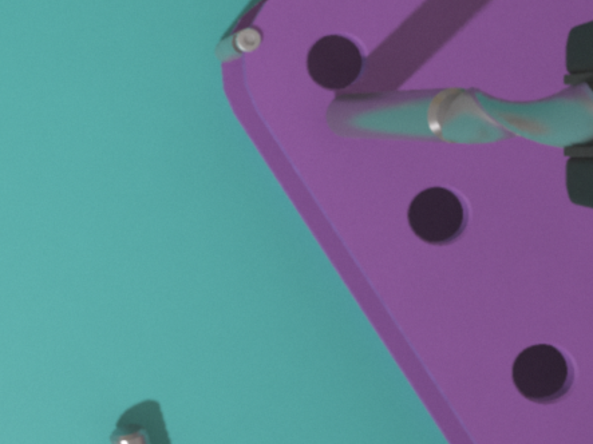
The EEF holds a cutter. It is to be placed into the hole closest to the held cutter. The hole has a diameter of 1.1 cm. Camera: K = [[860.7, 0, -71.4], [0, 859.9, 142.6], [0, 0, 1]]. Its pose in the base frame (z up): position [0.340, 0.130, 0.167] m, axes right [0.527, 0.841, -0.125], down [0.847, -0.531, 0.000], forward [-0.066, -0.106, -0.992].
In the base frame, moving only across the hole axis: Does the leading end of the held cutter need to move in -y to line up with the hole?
no

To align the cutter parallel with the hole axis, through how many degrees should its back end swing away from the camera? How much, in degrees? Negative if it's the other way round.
-7

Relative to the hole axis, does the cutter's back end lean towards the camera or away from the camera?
away

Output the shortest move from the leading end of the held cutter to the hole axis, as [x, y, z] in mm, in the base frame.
[-9.4, 5.4, 0.0]

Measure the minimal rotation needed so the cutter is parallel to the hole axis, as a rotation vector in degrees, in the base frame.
[5, -5, 0]

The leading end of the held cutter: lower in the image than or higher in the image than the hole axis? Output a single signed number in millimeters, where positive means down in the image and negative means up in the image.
10.7

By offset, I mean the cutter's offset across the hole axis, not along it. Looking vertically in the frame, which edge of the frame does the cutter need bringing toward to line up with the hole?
The top edge

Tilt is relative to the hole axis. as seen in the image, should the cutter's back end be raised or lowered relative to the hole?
it should be raised.

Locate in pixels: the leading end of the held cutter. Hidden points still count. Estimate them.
[346, 115]

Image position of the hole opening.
[337, 61]

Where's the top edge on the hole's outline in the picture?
[332, 33]

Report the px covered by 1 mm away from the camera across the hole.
5.4

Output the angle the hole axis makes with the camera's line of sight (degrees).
19

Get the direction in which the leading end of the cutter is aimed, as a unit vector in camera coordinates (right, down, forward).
[0.00, -0.03, 1.00]

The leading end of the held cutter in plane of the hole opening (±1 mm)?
no

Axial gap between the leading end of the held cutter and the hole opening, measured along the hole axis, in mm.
3.5 mm

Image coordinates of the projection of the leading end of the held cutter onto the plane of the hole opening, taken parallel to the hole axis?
[339, 116]
